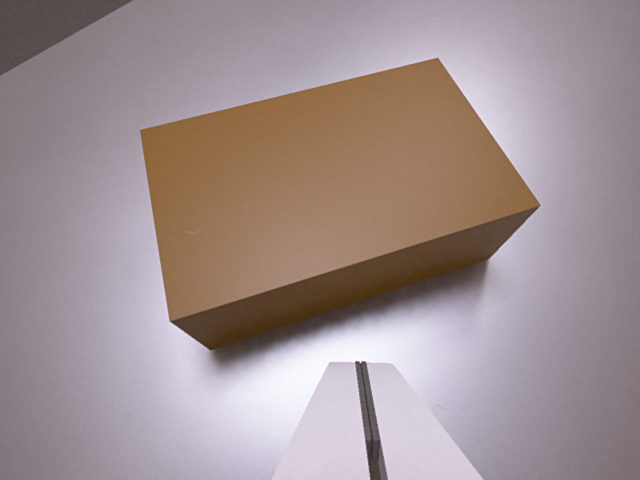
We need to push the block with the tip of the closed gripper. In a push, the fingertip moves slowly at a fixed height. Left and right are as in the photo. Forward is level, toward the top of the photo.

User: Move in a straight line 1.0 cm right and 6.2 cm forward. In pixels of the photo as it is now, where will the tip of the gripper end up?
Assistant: [380, 188]

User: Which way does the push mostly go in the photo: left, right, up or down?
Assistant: up

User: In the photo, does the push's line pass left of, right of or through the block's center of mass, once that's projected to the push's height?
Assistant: Right of it

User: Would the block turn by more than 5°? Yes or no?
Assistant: Yes

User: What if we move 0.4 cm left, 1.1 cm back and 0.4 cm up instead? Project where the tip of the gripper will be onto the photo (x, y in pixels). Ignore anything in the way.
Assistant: [348, 409]

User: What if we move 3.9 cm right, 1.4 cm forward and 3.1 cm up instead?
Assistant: [540, 284]

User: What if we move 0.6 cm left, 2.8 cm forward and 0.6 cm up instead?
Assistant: [336, 269]
